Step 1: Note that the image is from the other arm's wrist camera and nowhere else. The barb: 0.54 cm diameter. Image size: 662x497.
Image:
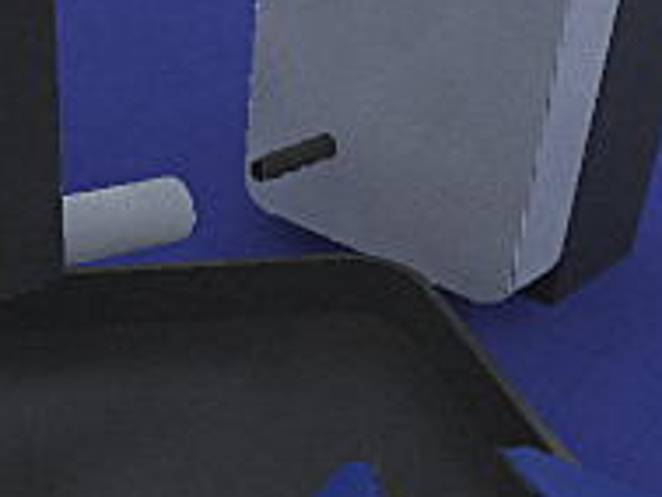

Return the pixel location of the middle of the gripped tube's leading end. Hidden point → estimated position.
[177, 207]

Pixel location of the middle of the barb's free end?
[257, 170]

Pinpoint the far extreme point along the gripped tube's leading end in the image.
[163, 213]

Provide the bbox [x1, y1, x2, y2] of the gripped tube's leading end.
[161, 176, 194, 238]

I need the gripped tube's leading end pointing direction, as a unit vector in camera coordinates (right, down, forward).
[0.80, -0.23, 0.56]

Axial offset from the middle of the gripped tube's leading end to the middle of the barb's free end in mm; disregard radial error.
23.2 mm

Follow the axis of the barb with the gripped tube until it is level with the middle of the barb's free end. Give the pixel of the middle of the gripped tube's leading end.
[264, 175]

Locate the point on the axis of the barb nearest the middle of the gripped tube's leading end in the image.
[170, 202]

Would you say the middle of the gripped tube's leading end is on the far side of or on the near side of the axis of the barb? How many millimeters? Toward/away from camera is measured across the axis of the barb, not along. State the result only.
1.2 mm to the near side

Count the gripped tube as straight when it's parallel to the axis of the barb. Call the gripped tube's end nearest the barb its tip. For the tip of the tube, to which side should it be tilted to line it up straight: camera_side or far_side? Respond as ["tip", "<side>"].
["tip", "far_side"]

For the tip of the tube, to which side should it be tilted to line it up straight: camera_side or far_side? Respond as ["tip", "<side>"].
["tip", "far_side"]
